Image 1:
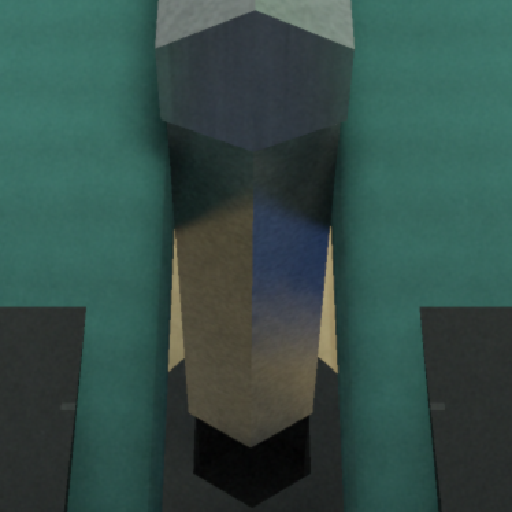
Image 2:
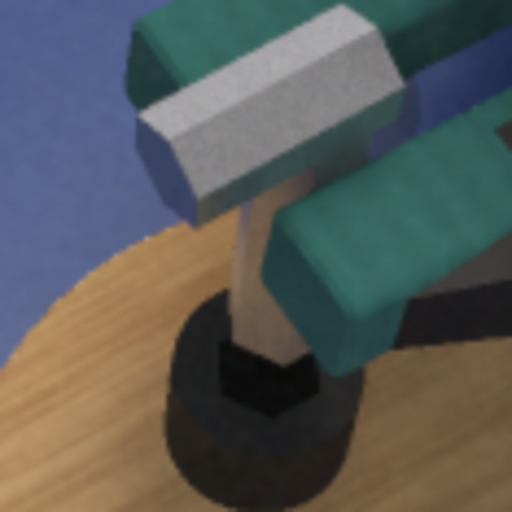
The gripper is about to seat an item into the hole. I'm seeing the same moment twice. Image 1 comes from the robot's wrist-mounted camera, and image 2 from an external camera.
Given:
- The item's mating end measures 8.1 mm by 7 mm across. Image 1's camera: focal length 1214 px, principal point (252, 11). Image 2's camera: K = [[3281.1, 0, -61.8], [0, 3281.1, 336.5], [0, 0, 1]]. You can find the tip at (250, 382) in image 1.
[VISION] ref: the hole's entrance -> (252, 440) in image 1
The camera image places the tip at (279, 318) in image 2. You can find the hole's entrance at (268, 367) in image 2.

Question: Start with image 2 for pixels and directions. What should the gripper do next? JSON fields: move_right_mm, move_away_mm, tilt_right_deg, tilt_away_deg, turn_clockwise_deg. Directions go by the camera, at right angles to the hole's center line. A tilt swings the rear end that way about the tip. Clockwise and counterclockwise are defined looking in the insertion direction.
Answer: {"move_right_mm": -0.1, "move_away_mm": 0.0, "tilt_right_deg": 1, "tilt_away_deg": 0, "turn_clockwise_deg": 0}
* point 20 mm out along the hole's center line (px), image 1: (251, 278)
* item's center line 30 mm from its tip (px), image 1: (253, 39)
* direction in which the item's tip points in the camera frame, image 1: [-0.01, 0.68, 0.73]
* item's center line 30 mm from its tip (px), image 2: (313, 107)
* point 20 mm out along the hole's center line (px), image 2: (291, 241)
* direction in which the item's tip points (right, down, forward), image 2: [0.02, 0.44, 0.90]
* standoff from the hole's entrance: 8 mm
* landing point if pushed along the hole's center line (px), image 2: (270, 368)
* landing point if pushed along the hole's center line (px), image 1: (250, 441)

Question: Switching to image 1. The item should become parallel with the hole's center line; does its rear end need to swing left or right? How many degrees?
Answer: 0°
